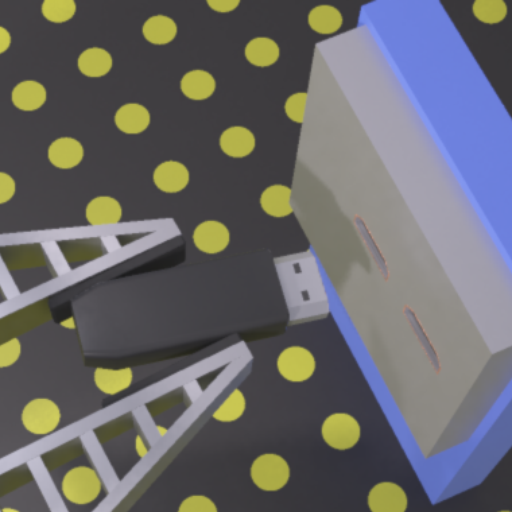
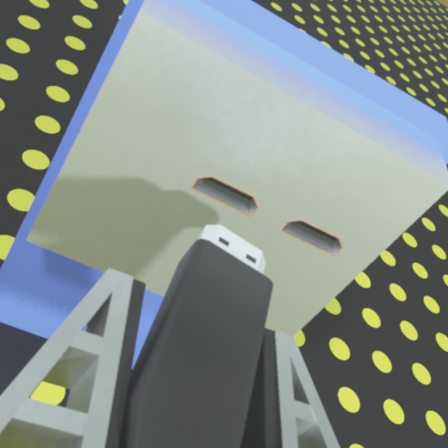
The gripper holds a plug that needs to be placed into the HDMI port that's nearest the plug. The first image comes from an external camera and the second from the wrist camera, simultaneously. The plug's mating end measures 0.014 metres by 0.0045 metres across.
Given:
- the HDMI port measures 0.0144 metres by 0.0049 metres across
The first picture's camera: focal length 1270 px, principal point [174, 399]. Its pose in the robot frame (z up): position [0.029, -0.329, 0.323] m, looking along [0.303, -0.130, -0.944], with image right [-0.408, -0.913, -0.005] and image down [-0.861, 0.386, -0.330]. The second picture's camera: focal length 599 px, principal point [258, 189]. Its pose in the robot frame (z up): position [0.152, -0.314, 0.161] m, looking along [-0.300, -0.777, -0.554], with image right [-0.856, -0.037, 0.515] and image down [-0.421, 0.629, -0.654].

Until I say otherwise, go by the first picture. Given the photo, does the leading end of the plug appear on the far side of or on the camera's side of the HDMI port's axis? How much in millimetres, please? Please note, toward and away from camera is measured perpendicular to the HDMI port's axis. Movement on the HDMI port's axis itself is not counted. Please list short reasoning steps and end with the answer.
The first picture: tip at [319, 282], HDMI port at [371, 245]
The second picture: tip at [235, 244], HDMI port at [227, 194]
Let g be the gap along the axis, d the offset away from the first picture's camera, and s the offset downward in the first picture
s ≈ 2.8 mm
In the first picture it looks 12.4 mm out along the axis: 0.95 g + 0.31 d = 12.4
In the second picture it looks 2.8 mm across the axis (right is positive): -0.7 d + 0.72 s = 2.8
Solving: g = 13.4 mm, d = -1.1 mm
Final answer: Camera's side, 1.1 mm
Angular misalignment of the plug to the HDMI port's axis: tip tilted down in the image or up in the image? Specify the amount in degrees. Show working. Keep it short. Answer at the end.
Tip at [319, 282]
50 mm back along its center line: [79, 332]
If it were straight, that would be at [93, 376]
The difference has a component of 45.8 px up in the image
At about 5.05 px/mm, that's 45.8 / 5.05 = 9.1 mm
Its rear end leans asin(9.1 / 50) = 10° that way, so its tip points down in the image
Final answer: Down, 10°
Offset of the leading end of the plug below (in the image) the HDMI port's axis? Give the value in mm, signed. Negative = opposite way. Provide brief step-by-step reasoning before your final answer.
Tip at [319, 282], HDMI port at [371, 245]
Gap along the axis ≈ 13.5 mm
Pushed straight in, it lands at [378, 257]
Its miss has a component of 13.7 px down in the image
Scale that way ≈ 4.87 px/mm
Offset = 13.7 / 4.87 = 2.8 mm
Final answer: 2.8
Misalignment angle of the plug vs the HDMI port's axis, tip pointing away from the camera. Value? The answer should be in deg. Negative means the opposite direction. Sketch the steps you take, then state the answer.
If it were straight, the plug would be seen about 74° from end-on
It's seen about 75° from end-on
Its rear end leans 75 - 74 = 1° away from the camera, so its tip points towards the camera
Final answer: -1
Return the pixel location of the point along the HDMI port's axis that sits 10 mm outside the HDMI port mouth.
[328, 263]
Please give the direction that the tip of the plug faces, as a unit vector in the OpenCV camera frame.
[0.97, -0.21, 0.13]
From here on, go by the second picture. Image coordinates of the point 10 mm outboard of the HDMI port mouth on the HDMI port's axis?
[223, 226]
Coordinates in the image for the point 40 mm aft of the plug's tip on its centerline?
[182, 412]
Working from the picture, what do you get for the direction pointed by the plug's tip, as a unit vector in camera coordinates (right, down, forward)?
[0.15, -0.51, 0.85]
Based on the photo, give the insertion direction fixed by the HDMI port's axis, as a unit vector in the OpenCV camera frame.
[0.04, -0.63, 0.78]
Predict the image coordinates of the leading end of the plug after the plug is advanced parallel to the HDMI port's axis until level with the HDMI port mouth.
[239, 200]
